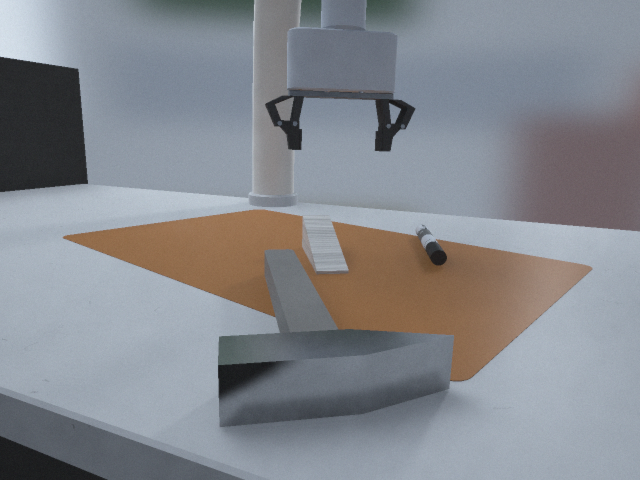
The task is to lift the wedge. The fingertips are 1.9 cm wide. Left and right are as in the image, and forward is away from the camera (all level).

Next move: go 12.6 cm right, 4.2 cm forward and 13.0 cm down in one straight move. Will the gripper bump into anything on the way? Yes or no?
Yes
